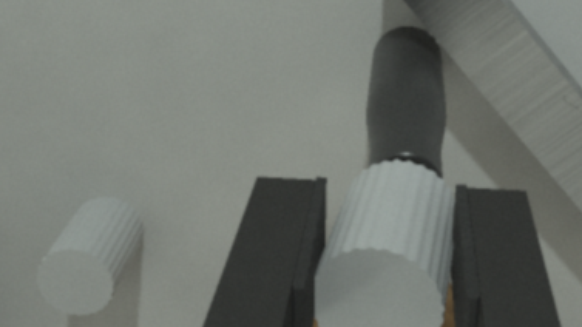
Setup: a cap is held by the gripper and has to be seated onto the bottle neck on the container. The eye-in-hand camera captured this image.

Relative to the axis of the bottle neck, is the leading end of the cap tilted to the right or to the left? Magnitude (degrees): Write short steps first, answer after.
Leading end at [400, 211]
20 mm back along its center line: [379, 291]
If it were straight, that would be at [398, 290]
The difference has a component of 18.9 px to the left
At about 7.6 px/mm, that's 18.9 / 7.6 = 2.5 mm
Its rear end leans asin(2.5 / 20) = 7° that way, so its leading end points to the right
So: Right, 7°
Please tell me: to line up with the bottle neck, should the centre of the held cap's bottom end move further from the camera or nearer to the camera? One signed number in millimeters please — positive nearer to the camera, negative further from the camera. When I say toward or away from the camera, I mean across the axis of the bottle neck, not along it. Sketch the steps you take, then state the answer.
Leading end at [400, 211], bottle neck at [404, 188]
Gap along the axis ≈ 8.6 mm
Pushed straight on, it lands at [401, 183]
Its miss has a component of 4.6 px nearer to the camera
Scale that way ≈ 5.44 px/mm
Offset = 4.6 / 5.44 = 0.8 mm
So: -0.8
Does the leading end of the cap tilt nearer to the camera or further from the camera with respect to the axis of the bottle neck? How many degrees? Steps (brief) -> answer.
Leading end at [400, 211]
20 mm back along its center line: [379, 291]
If it were straight, that would be at [398, 290]
The difference has a component of 2.6 px further from the camera
At about 6.43 px/mm, that's 2.6 / 6.43 = 0.4 mm
Its rear end leans asin(0.4 / 20) = 1° that way, so its leading end points nearer to the camera
So: Nearer, 1°
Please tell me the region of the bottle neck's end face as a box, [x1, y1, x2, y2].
[366, 153, 443, 222]
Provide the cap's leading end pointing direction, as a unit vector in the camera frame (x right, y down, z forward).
[0.16, -0.34, 0.93]
